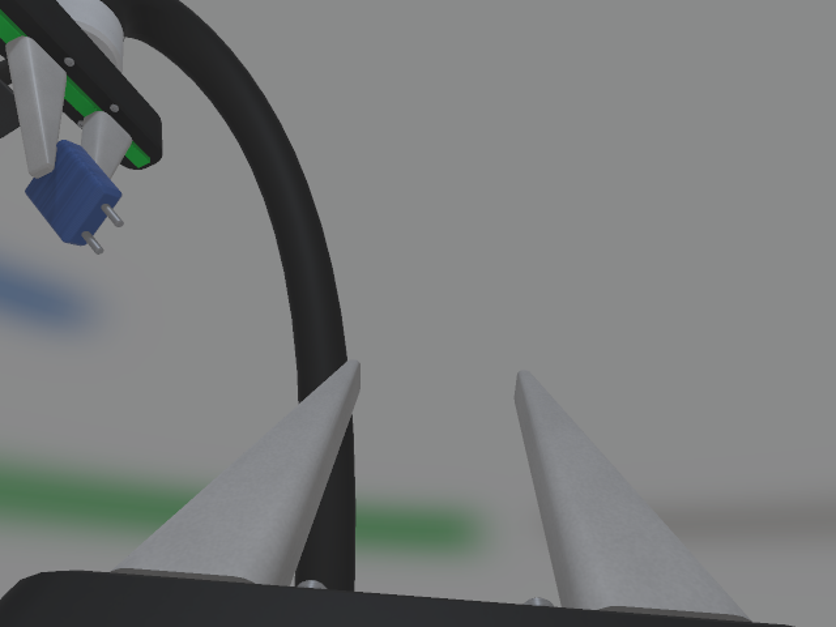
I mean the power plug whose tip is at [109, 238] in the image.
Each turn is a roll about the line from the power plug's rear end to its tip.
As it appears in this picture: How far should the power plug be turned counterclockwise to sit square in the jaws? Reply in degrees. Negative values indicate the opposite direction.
-17.4

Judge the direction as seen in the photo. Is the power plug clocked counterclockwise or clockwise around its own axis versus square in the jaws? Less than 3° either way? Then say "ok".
counterclockwise

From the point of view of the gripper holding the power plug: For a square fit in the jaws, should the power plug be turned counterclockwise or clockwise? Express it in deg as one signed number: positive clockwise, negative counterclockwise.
-17.4
